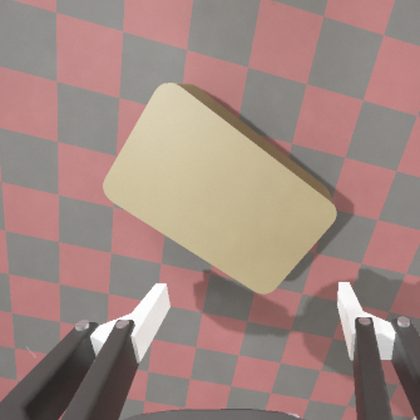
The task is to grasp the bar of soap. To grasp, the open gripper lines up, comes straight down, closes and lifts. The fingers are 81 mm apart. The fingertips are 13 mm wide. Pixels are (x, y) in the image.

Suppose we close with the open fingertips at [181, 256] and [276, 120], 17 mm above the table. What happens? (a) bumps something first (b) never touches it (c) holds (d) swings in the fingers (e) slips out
c
